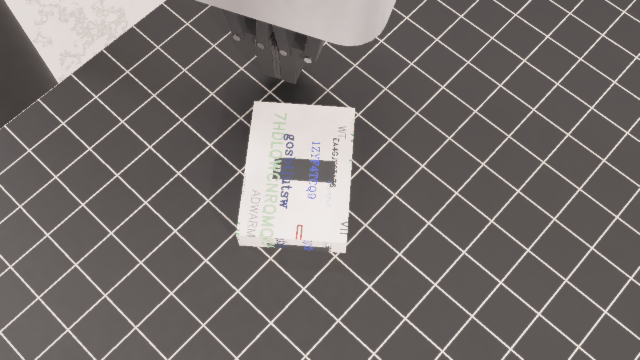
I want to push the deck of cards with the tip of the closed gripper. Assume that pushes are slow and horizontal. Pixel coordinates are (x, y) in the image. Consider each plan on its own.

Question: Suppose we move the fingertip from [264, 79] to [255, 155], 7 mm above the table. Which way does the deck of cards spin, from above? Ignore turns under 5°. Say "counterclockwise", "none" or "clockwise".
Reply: counterclockwise

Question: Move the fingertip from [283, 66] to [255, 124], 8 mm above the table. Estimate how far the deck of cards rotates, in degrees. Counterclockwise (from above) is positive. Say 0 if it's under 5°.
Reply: 16

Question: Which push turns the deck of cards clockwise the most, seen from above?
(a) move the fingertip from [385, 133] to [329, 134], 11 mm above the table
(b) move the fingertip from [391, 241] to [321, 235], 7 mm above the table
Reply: (b)
